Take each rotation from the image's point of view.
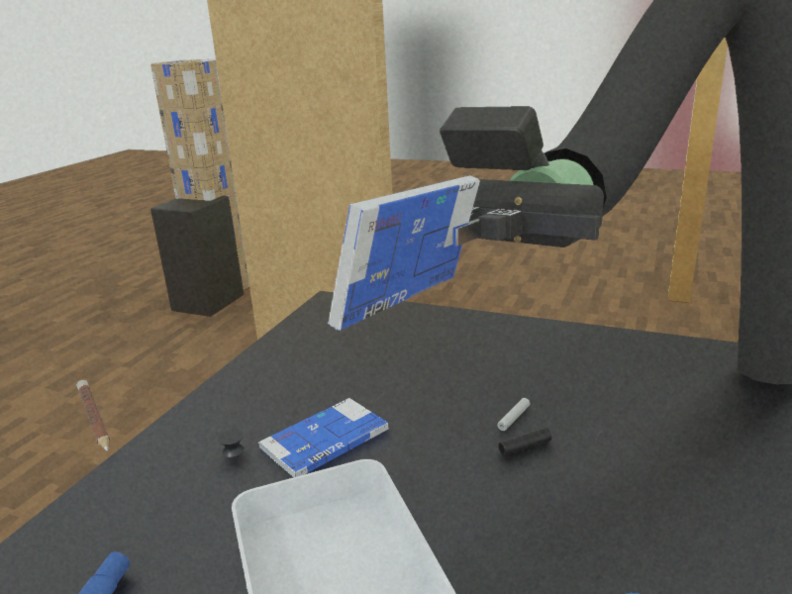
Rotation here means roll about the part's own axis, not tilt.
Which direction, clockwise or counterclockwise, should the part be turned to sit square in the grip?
counterclockwise

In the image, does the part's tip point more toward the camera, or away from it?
toward
